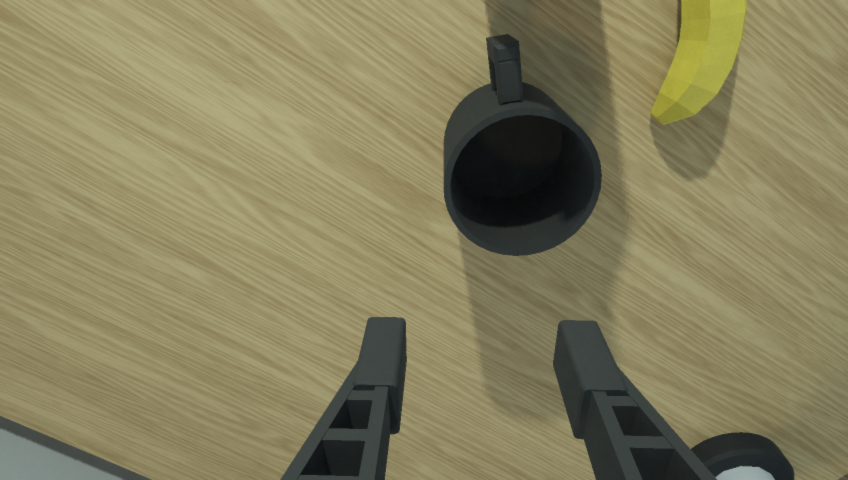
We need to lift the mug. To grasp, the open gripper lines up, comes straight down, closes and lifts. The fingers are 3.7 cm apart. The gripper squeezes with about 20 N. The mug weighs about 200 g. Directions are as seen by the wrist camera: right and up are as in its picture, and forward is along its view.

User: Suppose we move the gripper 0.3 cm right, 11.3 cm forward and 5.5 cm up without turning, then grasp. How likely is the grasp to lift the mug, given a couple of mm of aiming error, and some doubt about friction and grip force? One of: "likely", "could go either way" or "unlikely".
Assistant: unlikely

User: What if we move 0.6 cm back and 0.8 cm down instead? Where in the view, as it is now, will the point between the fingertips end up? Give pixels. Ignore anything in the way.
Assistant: (483, 383)

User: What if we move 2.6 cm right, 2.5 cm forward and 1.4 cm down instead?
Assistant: (558, 370)
